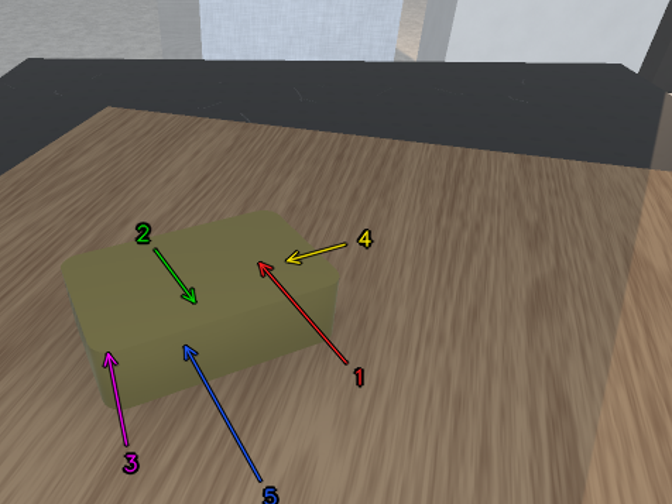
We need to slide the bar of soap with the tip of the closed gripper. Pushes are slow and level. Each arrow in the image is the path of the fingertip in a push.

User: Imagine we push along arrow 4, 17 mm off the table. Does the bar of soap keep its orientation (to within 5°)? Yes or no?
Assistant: Yes
